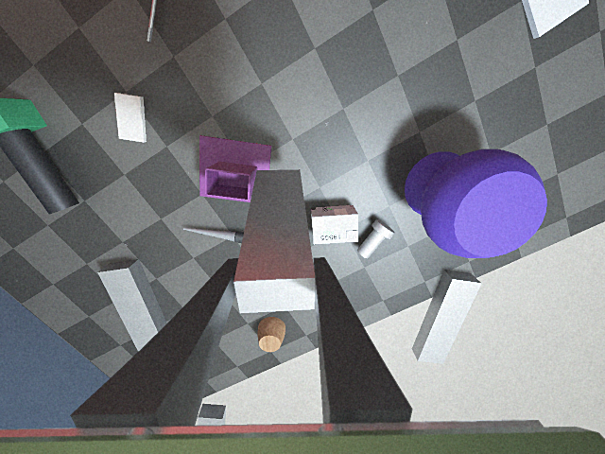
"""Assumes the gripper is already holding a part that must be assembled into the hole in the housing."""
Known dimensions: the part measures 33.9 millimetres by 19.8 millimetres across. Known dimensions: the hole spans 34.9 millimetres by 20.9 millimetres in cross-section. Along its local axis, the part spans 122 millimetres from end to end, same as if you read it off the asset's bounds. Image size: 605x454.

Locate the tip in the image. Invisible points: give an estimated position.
[279, 181]
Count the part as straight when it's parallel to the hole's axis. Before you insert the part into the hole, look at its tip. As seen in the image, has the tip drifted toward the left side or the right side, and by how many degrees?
The left side, 3 degrees
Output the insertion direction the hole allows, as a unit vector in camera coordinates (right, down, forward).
[-0.02, -0.38, 0.92]
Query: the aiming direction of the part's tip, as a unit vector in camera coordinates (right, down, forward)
[-0.07, -0.56, 0.83]
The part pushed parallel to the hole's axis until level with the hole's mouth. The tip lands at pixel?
[279, 178]
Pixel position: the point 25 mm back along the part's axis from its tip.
[278, 195]
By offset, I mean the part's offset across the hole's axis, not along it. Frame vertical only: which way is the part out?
Toward the top
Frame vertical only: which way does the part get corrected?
Toward the bottom
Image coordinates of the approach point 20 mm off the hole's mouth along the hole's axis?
[221, 191]
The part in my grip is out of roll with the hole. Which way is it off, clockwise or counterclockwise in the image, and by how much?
Counterclockwise, by 8°.
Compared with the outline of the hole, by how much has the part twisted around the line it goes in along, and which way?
Anticlockwise, 8°.
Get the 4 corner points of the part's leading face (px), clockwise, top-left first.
[256, 170], [299, 169], [300, 192], [259, 193]
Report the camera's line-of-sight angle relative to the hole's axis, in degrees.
20
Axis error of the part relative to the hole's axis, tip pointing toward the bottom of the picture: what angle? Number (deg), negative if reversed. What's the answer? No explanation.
-11
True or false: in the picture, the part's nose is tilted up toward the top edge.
True
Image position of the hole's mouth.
[227, 185]
